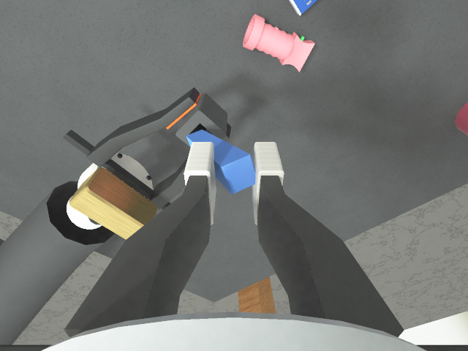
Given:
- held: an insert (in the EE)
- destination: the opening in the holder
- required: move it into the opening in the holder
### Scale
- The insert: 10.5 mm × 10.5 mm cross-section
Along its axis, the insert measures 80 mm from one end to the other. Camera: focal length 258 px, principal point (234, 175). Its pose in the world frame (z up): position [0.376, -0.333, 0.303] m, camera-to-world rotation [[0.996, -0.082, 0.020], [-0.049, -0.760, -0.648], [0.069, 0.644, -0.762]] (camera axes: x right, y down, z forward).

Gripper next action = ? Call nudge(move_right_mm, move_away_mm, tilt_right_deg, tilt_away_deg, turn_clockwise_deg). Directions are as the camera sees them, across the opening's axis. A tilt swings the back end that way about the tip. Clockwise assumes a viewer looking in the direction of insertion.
nudge(1.4, 1.0, -12, 25, -29)

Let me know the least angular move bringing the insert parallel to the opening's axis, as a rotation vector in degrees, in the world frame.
[18, -20, 3]

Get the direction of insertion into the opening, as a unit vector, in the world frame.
[0.07, -0.07, -0.99]

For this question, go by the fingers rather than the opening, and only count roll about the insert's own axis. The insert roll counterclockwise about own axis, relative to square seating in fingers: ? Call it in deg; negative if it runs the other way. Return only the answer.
19

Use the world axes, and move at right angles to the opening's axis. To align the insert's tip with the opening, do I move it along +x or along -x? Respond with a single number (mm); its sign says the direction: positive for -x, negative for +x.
-1.0

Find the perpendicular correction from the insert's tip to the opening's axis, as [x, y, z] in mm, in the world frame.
[1.0, -1.4, 0.2]
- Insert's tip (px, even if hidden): (197, 140)
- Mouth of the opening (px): (200, 134)
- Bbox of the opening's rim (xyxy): [188, 123, 213, 145]
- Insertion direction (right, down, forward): [0.01, -0.59, 0.81]
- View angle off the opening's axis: 28°
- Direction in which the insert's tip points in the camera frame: [-0.31, -0.27, 0.91]
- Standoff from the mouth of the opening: 10.4 mm
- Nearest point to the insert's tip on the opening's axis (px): (199, 142)
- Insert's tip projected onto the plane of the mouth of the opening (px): (199, 132)
